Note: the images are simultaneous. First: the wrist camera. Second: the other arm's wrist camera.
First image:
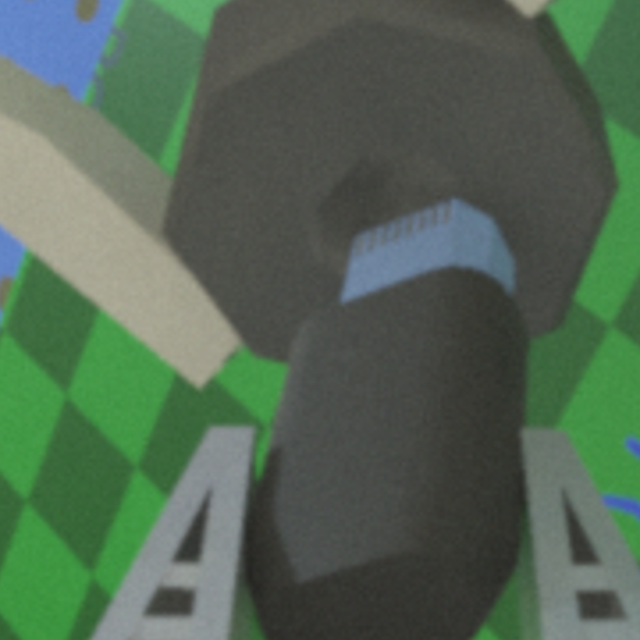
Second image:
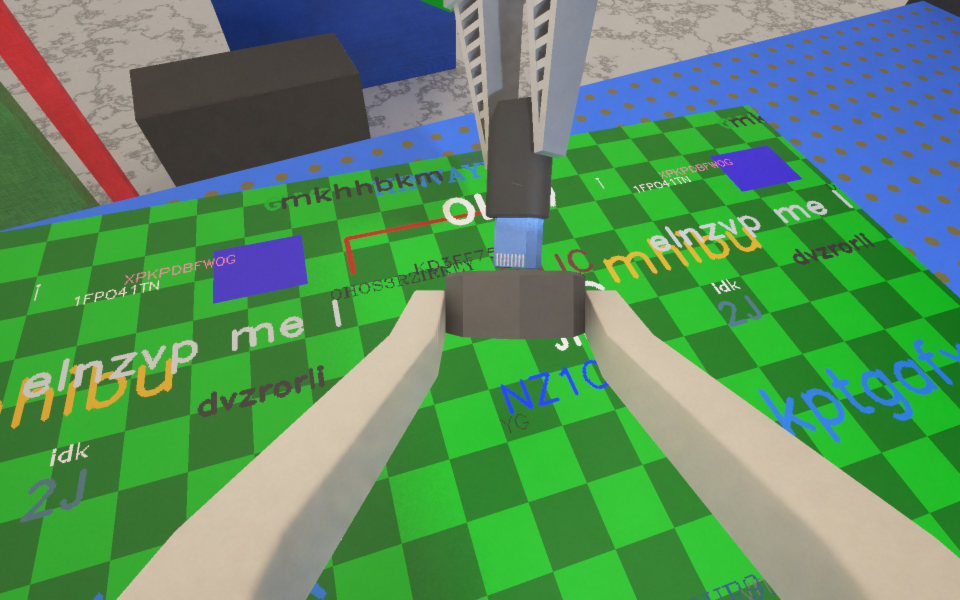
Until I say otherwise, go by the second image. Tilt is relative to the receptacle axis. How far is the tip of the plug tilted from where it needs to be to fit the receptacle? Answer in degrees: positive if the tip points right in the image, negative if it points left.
-2°
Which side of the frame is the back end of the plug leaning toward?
Right
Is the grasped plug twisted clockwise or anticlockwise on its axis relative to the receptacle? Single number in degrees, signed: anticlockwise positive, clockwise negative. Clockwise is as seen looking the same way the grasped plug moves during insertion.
-26
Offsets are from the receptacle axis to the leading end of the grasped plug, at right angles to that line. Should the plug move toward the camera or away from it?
toward
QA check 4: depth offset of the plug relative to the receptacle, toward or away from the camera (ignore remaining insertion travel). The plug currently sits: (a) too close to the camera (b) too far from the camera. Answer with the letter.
b
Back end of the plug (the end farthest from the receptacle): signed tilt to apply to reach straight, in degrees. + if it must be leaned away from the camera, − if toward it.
5°
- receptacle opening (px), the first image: (373, 211)
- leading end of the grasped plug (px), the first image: (424, 251)
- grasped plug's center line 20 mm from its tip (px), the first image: (404, 383)
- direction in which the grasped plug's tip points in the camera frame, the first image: [0.08, -0.65, 0.75]
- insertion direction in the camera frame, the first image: [0.00, -0.67, 0.74]
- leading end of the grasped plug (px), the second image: (514, 267)
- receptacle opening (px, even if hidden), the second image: (516, 272)
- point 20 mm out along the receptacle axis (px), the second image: (517, 201)
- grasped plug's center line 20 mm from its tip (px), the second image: (517, 198)
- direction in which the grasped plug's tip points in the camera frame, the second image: [-0.03, 0.99, 0.11]
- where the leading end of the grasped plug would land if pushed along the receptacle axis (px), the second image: (514, 273)
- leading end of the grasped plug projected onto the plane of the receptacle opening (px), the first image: (424, 241)
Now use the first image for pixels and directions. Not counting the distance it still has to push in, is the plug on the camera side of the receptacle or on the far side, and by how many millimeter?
On the far side, 3.0 mm.
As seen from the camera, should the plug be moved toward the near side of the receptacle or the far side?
near
